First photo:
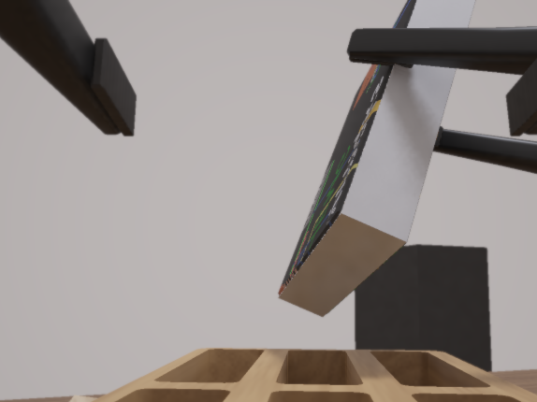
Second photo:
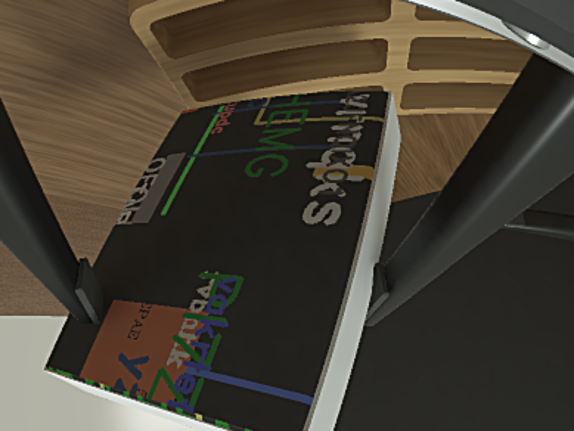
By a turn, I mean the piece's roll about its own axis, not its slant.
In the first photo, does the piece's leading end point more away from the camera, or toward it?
toward

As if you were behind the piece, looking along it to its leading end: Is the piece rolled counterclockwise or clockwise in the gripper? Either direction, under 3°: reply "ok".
counterclockwise

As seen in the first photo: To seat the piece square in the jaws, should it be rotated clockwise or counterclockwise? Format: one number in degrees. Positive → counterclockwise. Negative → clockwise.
29

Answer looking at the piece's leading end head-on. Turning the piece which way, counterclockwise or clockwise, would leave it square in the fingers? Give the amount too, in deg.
counterclockwise, 29°
